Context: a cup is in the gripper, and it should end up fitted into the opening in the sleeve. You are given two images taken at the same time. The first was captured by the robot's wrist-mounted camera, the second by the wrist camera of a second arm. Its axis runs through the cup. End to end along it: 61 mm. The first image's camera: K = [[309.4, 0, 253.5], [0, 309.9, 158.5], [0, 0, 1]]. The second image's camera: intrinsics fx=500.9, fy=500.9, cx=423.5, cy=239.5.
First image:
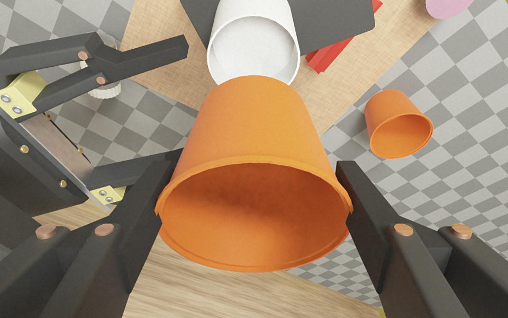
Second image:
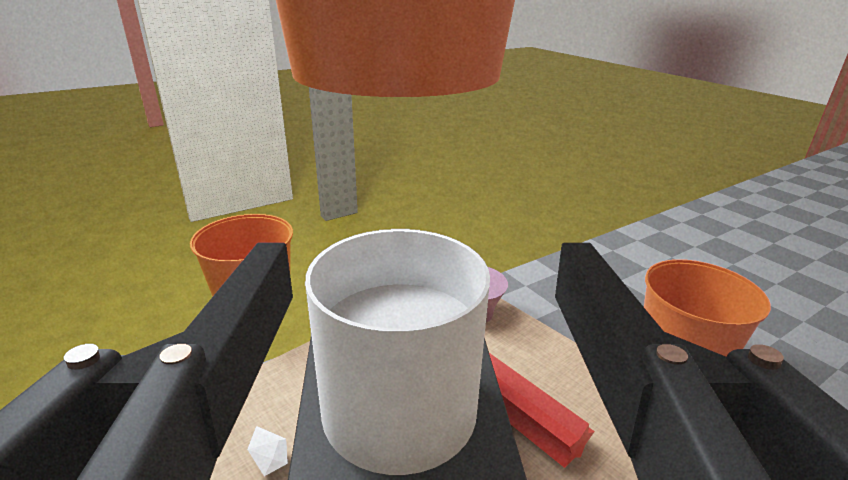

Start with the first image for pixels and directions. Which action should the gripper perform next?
It's lined up and straight, so push it straight in.
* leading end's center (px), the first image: [253, 123]
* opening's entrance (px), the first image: [253, 61]
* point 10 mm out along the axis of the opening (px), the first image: [253, 69]
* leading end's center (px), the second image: [397, 73]
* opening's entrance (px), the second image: [398, 272]
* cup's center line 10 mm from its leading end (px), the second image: [397, 33]
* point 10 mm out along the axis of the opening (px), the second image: [398, 246]
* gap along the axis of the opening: 63 mm
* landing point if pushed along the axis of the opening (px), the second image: [398, 272]
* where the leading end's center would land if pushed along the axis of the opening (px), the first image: [253, 61]
